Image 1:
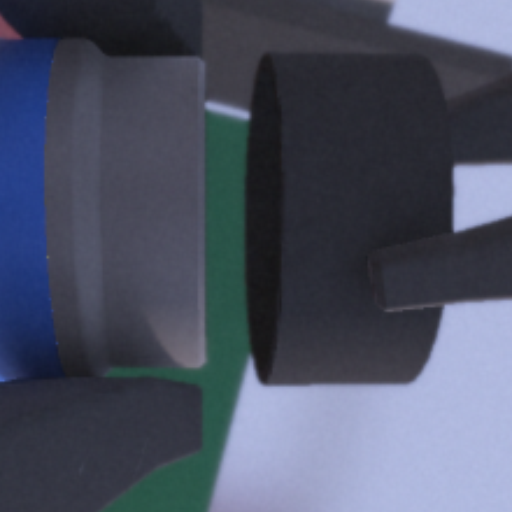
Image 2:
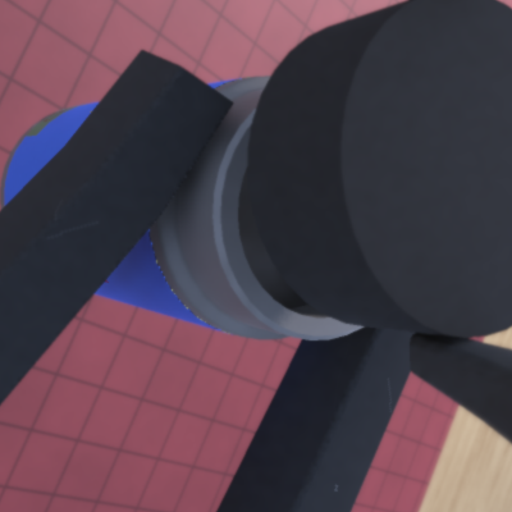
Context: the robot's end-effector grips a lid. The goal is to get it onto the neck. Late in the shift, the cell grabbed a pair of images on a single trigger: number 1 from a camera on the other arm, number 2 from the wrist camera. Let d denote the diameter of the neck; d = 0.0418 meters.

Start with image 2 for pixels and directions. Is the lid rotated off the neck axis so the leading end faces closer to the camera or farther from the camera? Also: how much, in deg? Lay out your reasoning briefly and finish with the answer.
Leading end at (376, 174)
20 mm back along its center line: (469, 165)
If it were straight, that would be at (467, 175)
The difference has a component of 1.8 px farther from the camera
At about 5.2 px/mm, that's 1.8 / 5.2 = 0.3 mm
Its rear end leans asin(0.3 / 20) = 1° that way, so its leading end points closer to the camera
So: 1° closer
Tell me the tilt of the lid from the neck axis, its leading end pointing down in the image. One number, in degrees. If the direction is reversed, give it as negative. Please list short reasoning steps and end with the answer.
Leading end at (376, 174)
20 mm back along its center line: (469, 165)
If it were straight, that would be at (467, 175)
The difference has a component of 10.0 px up in the image
At about 7.29 px/mm, that's 10.0 / 7.29 = 1.4 mm
Its rear end leans asin(1.4 / 20) = 4° that way, so its leading end points down in the image
So: 4
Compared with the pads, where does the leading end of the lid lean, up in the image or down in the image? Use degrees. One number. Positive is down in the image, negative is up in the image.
3
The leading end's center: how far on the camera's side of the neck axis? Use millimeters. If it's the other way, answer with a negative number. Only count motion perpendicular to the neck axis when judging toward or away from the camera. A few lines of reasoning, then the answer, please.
Image 2: leading end at (376, 174), neck at (331, 212)
Image 1: leading end at (260, 224), neck at (205, 217)
Let g be the gap along the axis, d the offset away from image 2's camera, and s the offset downward in image 2
s ≈ -6.1 mm
In image 2 it looks 6.7 mm out along the axis: 0.59 g + 0.81 d + 0.03 s = 6.7
In image 1 it looks 8.0 mm out along the axis: 1.0 g = 8.0
Solving: g = 8.0 mm, d = 2.7 mm
So: -2.7
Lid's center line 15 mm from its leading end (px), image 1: (361, 224)
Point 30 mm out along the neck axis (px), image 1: (420, 217)
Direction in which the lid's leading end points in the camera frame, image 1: [-1.00, 0.02, -0.08]
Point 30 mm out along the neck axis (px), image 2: (462, 220)
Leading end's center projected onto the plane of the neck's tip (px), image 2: (345, 174)
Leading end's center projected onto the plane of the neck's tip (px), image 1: (205, 224)
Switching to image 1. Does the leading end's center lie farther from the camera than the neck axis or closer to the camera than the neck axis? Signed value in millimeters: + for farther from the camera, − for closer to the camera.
6.6
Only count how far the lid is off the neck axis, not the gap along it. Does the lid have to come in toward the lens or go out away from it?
in
